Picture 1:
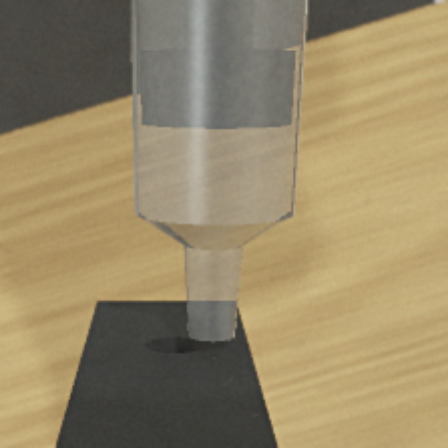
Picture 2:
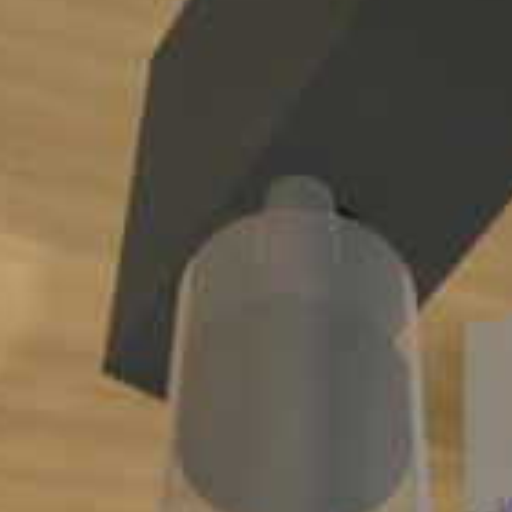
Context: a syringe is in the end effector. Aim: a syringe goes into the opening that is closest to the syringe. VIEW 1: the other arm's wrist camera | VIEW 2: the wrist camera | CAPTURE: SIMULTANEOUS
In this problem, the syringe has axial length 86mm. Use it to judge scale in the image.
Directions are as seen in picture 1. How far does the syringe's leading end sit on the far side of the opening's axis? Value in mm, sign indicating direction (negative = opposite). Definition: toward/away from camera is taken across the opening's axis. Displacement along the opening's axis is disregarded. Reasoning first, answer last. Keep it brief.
Picture 1: leading end at (211, 335), opening at (174, 344)
Picture 2: leading end at (299, 203), opening at (324, 238)
Let g be the gap along the axis, d the offset away from picture 1's camera, and s the offset to the right in picture 1
s ≈ 3.9 mm
In picture 1 it looks 1.0 mm out along the axis: 0.96 g + 0.27 d - 0.01 s = 1.0
In picture 2 it looks -1.8 mm across the axis (right is positive): -0.55 d - 0.83 s = -1.8
Solving: g = 1.8 mm, d = -2.6 mm
=> -2.6

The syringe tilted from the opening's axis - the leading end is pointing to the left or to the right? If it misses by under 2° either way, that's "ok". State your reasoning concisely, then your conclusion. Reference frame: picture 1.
Leading end at (211, 335)
20 mm back along its center line: (216, 120)
If it were straight, that would be at (216, 120)
The difference has a component of 0.0 px to the right
At about 10.8 px/mm, that's 0.0 / 10.8 = 0.0 mm
Its back end leans asin(0.0 / 20) = 0° that way
=> ok

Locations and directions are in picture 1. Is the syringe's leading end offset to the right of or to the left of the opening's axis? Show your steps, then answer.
Leading end at (211, 335), opening at (174, 344)
Gap along the axis ≈ 1.7 mm
Pushed straight in, it lands at (211, 352)
Its miss has a component of 36.9 px to the right
Scale that way ≈ 9.56 px/mm
Offset = 36.9 / 9.56 = 3.9 mm
=> right
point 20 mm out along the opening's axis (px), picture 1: (175, 138)
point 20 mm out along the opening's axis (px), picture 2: (324, 420)
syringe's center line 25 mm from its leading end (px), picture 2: (294, 441)
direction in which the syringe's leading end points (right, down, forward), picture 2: [0.00, -0.65, 0.76]
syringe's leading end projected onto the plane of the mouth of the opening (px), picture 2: (300, 189)
